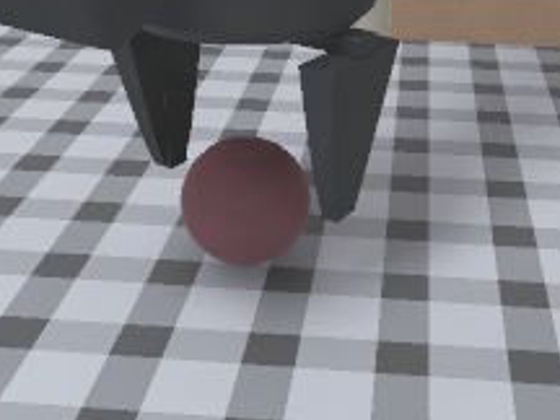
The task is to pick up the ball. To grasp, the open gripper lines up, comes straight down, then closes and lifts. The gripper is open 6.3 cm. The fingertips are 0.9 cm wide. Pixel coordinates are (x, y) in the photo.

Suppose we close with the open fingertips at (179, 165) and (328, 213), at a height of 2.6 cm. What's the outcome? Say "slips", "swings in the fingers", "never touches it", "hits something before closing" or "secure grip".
secure grip
